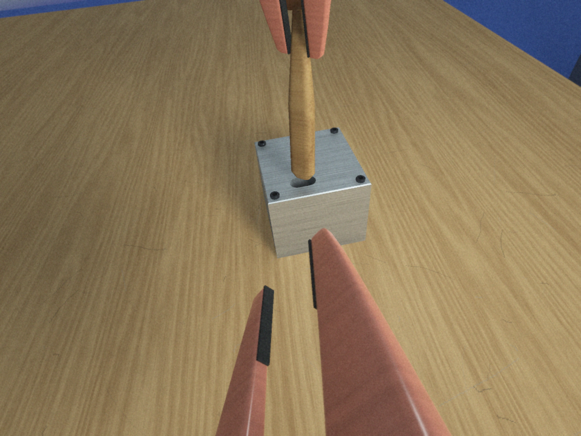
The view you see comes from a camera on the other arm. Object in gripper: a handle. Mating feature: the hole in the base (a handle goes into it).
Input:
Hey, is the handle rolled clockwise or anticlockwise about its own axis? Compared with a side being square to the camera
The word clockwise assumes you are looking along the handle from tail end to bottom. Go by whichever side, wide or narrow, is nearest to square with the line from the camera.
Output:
Clockwise

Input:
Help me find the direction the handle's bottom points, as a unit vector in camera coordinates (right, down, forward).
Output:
[0.04, 0.83, 0.56]

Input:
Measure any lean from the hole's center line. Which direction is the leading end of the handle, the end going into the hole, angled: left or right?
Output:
left

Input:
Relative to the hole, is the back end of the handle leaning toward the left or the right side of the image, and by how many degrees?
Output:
Toward the right side, 2 degrees

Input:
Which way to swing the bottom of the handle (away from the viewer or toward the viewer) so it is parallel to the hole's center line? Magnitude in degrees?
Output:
Away, 12 deg

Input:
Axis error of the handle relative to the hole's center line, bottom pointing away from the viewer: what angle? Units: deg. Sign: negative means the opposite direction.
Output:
-12

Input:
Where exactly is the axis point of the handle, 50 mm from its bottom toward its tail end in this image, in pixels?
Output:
x=301, y=97

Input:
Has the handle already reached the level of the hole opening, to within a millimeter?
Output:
No

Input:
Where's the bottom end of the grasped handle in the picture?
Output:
x=303, y=177

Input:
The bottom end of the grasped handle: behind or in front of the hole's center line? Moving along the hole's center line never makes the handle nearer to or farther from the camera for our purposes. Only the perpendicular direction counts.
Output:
In front

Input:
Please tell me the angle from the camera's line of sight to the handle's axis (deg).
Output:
63 deg

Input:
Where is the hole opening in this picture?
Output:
x=302, y=181

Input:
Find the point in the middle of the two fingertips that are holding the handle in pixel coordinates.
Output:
x=300, y=54

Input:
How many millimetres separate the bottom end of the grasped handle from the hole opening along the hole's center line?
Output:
6.1 mm

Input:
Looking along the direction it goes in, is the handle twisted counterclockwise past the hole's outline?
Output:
No.

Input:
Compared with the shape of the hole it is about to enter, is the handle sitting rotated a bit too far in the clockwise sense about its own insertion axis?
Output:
Yes
